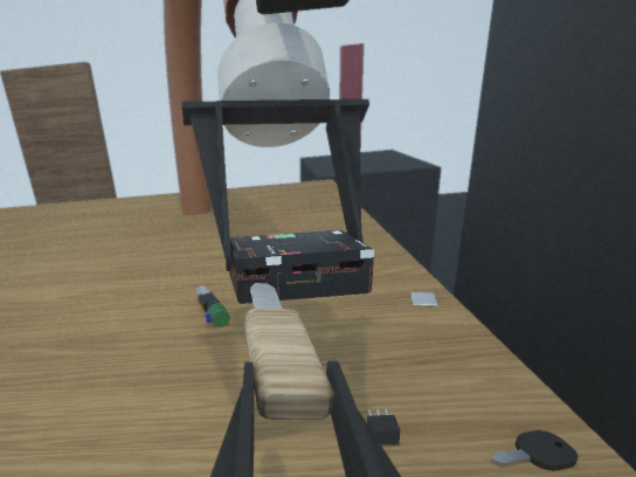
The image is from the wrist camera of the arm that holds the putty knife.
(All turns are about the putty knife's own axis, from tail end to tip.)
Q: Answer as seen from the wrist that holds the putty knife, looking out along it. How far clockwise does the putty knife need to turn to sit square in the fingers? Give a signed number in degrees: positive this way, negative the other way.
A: -5
